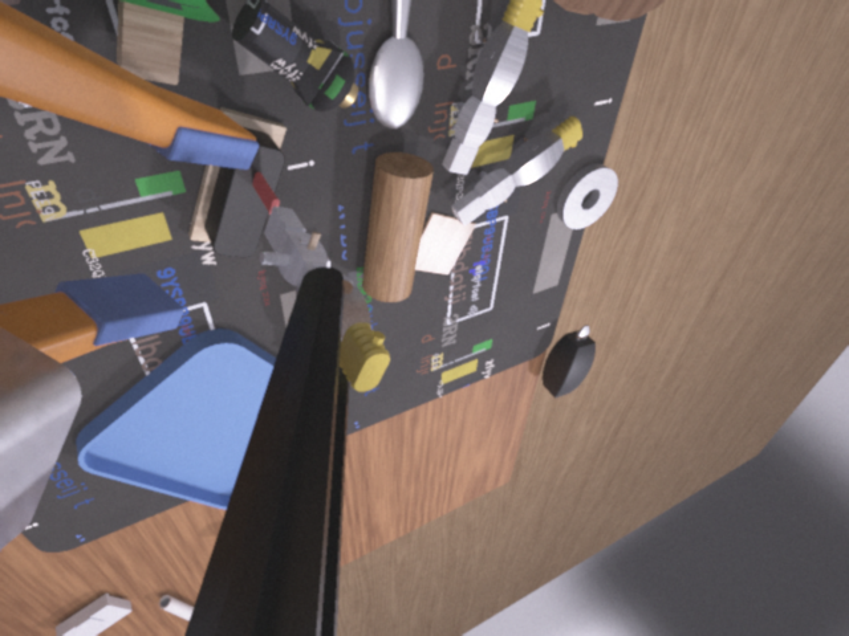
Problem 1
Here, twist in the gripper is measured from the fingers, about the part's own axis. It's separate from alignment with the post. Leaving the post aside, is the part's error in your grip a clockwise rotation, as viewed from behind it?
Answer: Yes

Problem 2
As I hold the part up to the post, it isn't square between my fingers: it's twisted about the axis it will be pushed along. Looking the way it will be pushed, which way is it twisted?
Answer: Clockwise

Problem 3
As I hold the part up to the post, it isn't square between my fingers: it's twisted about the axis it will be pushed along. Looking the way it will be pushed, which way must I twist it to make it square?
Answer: Counterclockwise

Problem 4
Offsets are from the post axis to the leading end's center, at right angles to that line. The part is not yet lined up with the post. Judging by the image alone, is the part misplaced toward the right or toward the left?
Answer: Toward the left

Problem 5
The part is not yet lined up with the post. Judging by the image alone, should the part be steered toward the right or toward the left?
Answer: Toward the right
